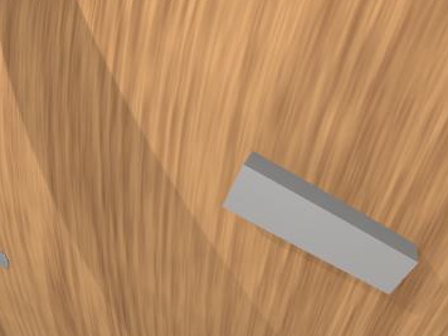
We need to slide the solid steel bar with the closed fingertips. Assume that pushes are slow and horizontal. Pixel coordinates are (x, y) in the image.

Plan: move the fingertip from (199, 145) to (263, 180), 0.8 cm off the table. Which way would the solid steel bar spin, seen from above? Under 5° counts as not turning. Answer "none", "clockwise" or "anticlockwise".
none
